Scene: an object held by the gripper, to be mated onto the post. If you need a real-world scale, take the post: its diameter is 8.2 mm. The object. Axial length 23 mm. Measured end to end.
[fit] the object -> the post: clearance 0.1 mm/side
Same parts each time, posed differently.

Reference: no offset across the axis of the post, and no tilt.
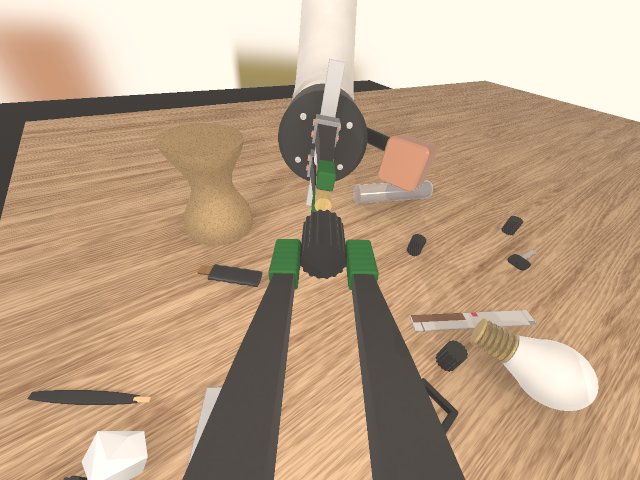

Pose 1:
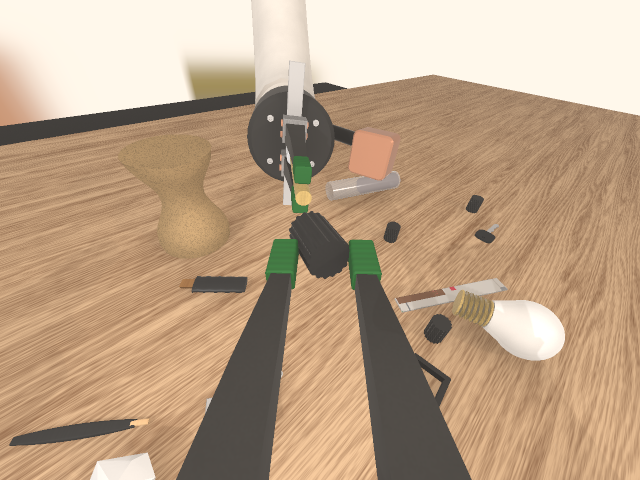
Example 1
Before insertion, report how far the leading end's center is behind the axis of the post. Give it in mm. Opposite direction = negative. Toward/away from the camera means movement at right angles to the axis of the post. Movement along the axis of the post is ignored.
1.1
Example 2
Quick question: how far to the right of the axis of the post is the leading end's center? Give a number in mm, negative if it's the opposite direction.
-0.7
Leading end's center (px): (308, 229)
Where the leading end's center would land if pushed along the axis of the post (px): (302, 200)
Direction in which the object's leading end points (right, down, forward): [-0.38, -0.52, 0.77]

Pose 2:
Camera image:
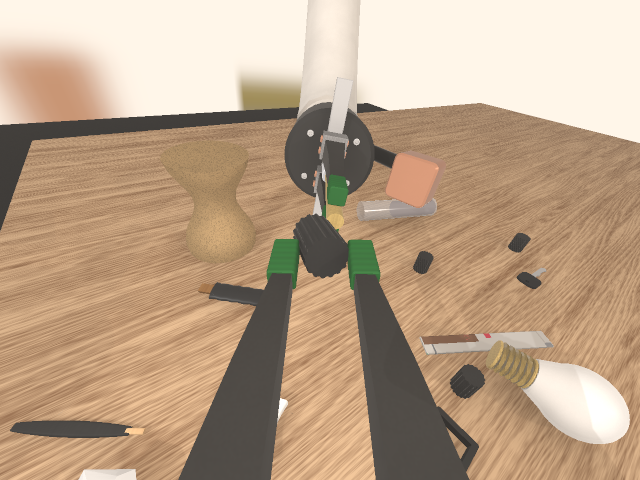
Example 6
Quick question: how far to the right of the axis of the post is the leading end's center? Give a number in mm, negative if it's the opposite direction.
-10.2
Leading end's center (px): (312, 232)
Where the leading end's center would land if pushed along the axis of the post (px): (313, 221)
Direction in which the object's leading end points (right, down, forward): [-0.26, -0.43, 0.86]

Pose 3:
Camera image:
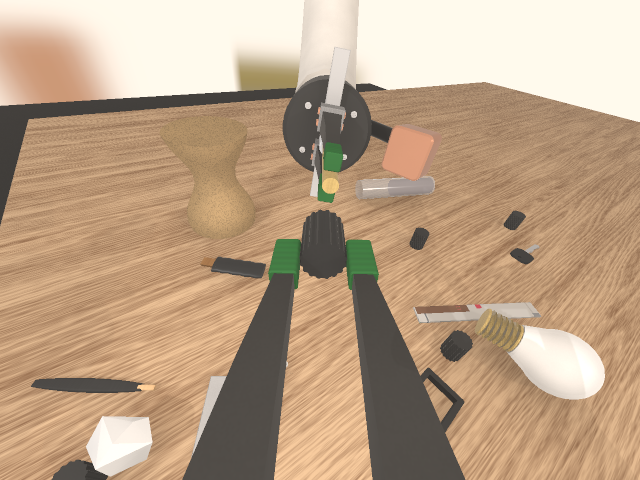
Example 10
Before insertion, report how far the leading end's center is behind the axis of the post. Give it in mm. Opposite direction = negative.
7.9
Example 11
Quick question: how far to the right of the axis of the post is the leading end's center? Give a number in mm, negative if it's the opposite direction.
-3.9
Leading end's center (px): (323, 227)
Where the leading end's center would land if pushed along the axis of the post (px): (323, 200)
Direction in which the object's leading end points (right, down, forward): [0.01, -0.58, 0.81]

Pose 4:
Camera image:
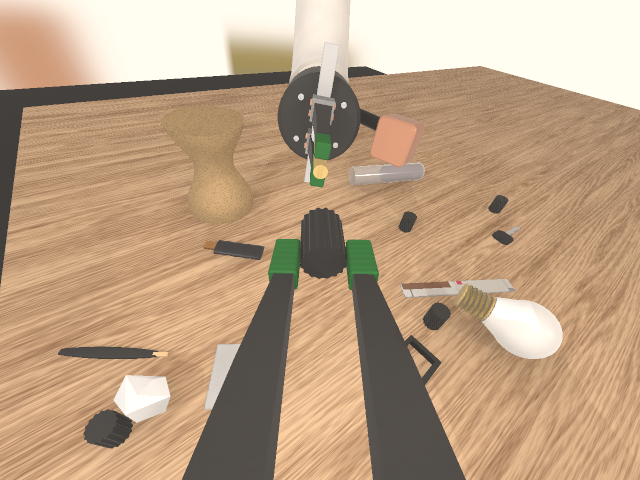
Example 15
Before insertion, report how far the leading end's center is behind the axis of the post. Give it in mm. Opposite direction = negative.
2.7
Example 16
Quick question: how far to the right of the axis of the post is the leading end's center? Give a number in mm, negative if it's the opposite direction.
-0.1
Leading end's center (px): (321, 224)
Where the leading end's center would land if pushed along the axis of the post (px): (320, 176)
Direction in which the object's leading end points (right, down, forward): [-0.04, -0.67, 0.74]

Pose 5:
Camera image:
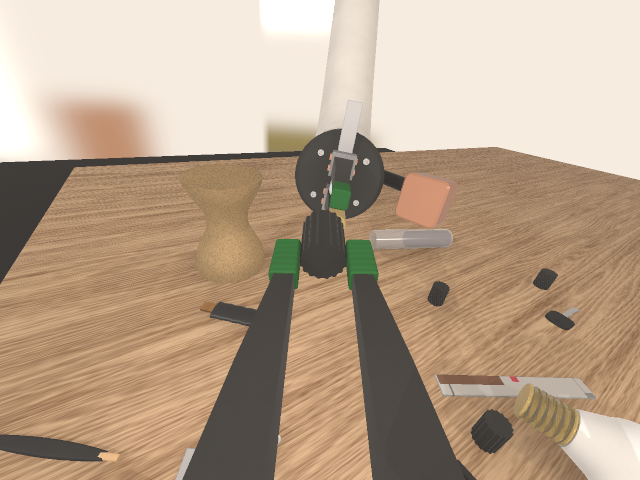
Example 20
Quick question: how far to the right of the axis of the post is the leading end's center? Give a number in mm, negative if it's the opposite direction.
-5.4
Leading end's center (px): (323, 226)
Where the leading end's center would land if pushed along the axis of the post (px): (323, 223)
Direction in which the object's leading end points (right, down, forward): [0.01, -0.59, 0.81]

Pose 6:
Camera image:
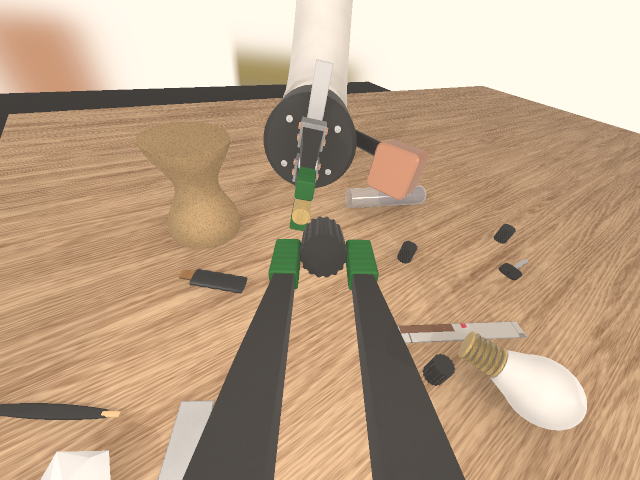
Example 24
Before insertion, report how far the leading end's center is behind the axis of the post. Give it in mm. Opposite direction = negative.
3.3
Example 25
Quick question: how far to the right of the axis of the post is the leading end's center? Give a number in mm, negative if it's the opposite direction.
10.2
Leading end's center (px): (322, 235)
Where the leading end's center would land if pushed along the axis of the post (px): (322, 224)
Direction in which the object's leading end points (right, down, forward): [0.00, -0.34, 0.94]

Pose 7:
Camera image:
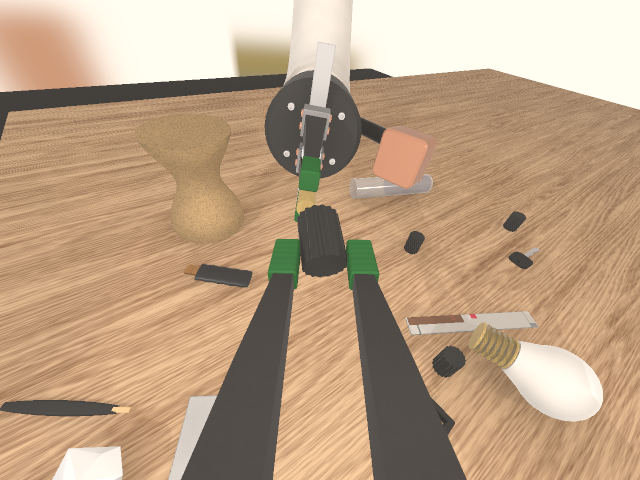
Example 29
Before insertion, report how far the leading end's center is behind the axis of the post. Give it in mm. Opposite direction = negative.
0.2
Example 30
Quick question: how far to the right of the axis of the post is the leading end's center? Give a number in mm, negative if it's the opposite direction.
5.1
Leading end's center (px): (317, 218)
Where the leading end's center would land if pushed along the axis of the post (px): (317, 210)
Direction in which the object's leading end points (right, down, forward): [-0.13, -0.82, 0.55]
